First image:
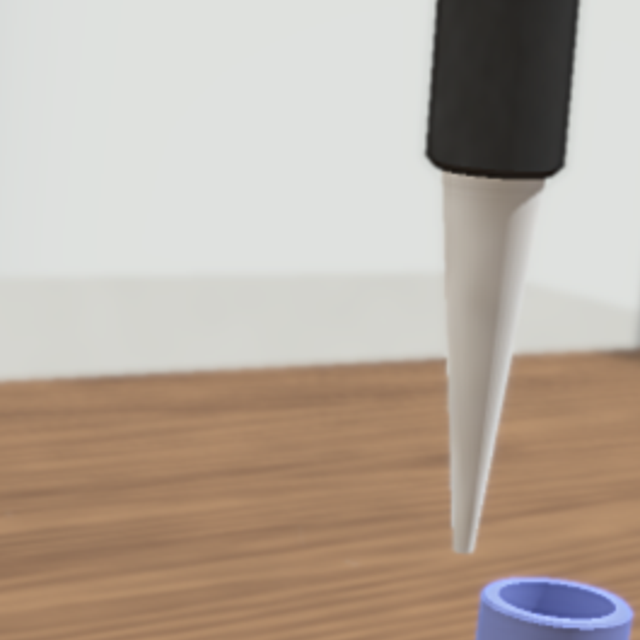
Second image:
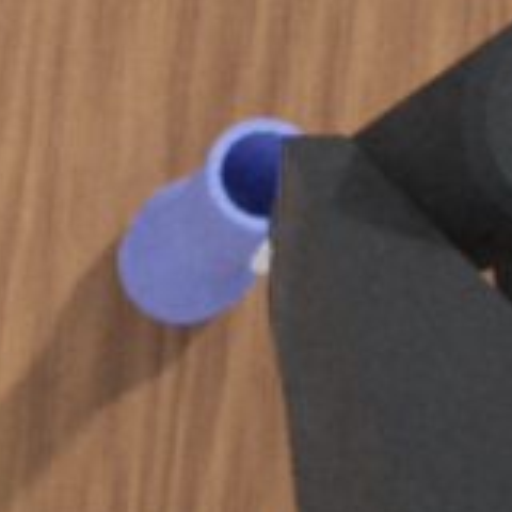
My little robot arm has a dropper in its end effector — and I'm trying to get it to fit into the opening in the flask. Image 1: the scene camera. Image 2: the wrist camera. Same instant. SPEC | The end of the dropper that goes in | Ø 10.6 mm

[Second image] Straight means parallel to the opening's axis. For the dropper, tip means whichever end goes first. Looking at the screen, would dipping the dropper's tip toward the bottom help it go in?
Yes
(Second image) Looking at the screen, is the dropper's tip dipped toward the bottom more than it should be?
No
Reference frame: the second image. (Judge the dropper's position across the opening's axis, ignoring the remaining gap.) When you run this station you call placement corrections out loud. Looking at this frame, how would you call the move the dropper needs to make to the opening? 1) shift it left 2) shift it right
2
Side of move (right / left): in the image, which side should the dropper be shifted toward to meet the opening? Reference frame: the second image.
Right
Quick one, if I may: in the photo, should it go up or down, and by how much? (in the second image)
Up, 14 mm
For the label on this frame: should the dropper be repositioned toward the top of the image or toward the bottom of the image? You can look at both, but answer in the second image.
Top
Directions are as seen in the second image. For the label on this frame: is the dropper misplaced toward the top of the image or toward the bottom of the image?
Bottom
